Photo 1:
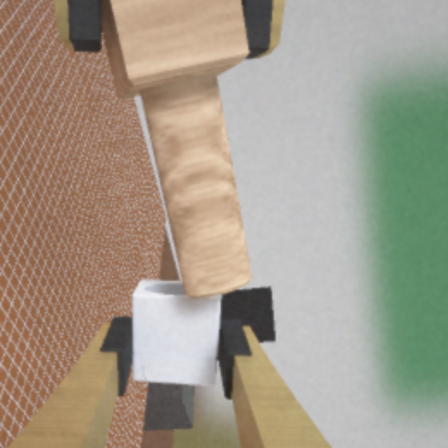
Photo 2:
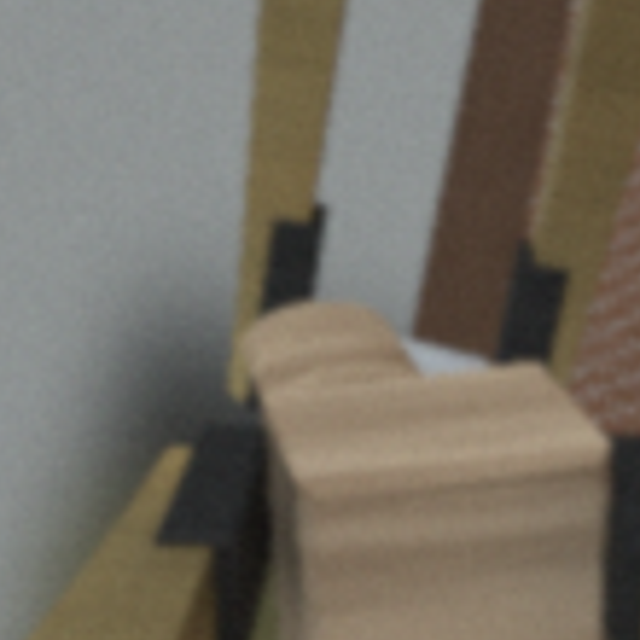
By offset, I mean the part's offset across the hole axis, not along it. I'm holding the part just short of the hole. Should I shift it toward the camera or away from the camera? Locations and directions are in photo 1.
I should shift it away from the camera.
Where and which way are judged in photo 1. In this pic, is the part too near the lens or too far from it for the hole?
Too near
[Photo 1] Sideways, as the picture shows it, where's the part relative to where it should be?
Too far right
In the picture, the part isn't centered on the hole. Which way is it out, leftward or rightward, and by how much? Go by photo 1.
Rightward, 10.0 mm
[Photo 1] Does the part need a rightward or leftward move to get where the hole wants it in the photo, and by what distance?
Leftward, 10.0 mm
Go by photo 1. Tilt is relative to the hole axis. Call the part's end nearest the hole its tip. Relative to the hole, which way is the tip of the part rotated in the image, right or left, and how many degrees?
Right, 13.8 degrees
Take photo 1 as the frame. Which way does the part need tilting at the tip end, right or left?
Left
